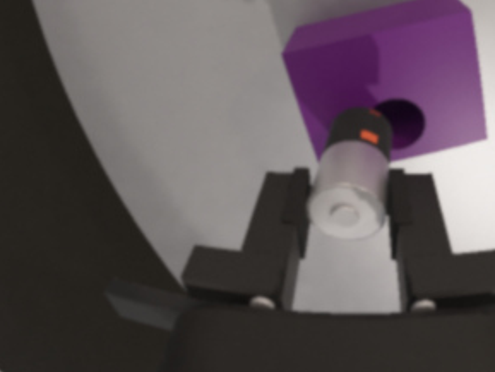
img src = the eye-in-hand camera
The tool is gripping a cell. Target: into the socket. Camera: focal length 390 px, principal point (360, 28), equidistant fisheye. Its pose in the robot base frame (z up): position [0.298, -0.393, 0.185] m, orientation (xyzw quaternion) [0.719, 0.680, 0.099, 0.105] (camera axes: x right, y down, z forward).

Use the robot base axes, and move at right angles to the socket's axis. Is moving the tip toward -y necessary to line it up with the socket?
no

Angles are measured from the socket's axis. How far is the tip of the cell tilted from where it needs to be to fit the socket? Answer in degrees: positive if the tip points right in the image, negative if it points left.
+6°

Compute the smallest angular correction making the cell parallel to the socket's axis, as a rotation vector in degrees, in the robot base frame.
[-6, 0, 0]

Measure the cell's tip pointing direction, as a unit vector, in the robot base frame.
[-0.01, 0.10, -0.99]

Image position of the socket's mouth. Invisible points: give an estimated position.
(395, 125)

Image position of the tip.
(361, 132)

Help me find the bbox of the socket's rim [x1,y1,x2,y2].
[365, 98, 425, 150]

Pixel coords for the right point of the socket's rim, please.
(425, 122)

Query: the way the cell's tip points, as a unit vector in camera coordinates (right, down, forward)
[0.10, -0.30, 0.95]

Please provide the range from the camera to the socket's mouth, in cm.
17.1 cm

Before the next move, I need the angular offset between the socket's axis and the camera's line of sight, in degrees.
31°

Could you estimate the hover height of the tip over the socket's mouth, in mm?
4.0 mm

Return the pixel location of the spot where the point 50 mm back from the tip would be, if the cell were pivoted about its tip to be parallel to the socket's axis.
(361, 214)

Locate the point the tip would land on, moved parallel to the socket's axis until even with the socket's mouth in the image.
(361, 128)

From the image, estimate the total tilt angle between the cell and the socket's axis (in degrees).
6°
